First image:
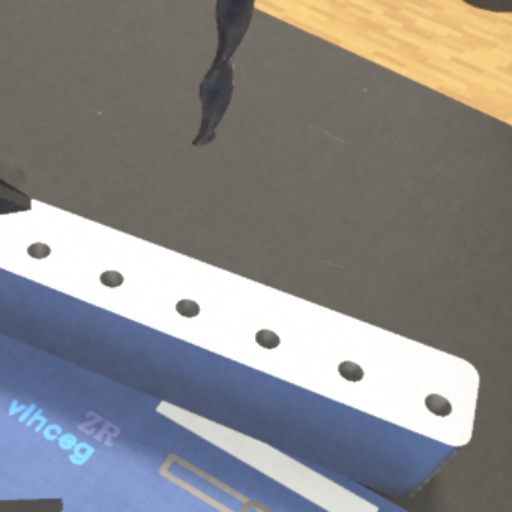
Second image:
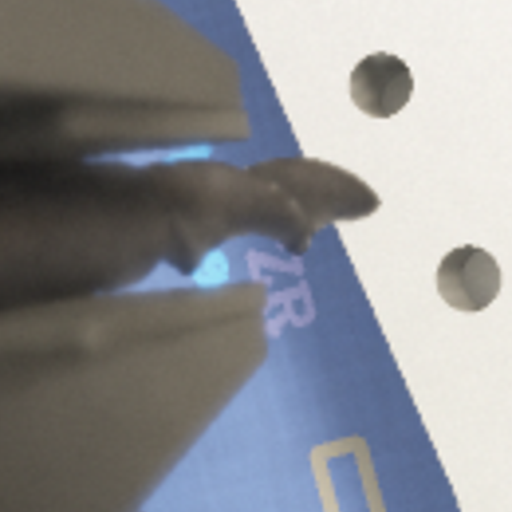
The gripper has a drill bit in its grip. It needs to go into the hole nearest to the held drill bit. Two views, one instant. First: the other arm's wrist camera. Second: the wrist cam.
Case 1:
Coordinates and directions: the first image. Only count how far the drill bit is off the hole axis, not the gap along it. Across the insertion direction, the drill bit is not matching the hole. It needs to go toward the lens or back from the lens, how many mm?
Toward the lens, 3.3 mm.
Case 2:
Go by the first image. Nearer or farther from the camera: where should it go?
nearer
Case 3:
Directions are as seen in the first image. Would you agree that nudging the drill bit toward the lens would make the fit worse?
No
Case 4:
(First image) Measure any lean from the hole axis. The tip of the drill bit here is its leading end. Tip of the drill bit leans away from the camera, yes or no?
Yes
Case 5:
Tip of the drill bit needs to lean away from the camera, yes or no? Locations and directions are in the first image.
No
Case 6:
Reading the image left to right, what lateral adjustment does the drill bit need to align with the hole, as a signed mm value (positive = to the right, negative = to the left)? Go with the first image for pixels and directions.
+5.3 mm
